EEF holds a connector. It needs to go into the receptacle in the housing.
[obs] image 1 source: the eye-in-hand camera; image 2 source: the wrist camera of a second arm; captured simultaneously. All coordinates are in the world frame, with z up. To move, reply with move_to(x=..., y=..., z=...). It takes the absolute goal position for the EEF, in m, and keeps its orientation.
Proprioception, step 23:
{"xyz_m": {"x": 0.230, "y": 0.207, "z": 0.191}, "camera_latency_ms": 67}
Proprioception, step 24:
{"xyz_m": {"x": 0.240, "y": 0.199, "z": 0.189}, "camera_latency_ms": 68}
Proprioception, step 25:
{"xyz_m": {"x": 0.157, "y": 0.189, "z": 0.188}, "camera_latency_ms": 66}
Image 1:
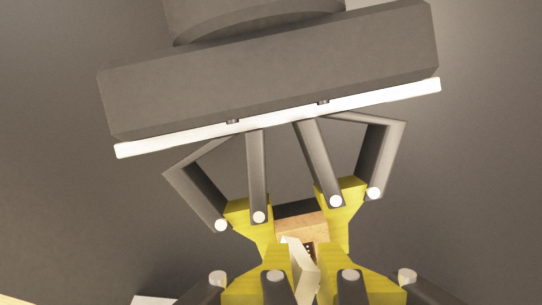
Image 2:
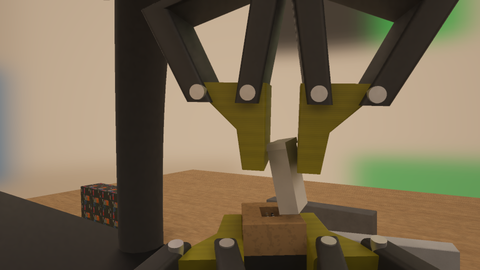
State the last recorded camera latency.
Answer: 66 ms

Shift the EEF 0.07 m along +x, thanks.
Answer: move_to(x=0.227, y=0.189, z=0.188)
